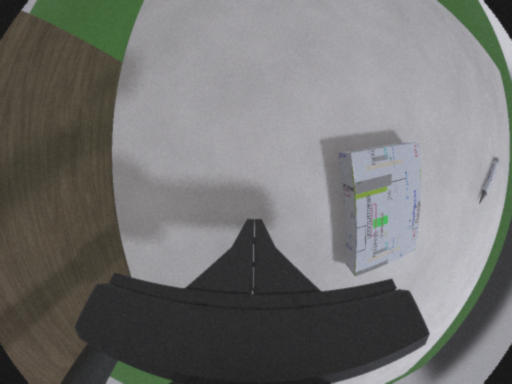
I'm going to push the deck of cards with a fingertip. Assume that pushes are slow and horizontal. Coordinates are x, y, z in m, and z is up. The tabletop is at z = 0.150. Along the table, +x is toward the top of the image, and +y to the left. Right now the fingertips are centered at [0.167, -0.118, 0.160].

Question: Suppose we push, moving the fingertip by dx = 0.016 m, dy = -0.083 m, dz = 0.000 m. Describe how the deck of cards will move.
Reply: It slides, and turns clockwise by about 15° (seen from above).
